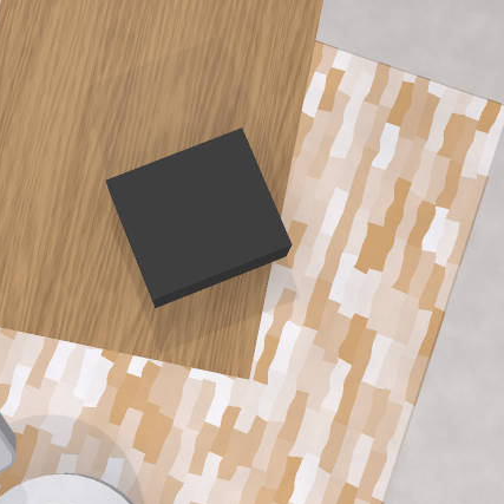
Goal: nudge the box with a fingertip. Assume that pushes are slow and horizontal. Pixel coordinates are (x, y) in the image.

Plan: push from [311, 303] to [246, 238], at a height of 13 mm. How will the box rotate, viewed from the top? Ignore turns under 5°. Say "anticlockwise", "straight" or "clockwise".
anticlockwise
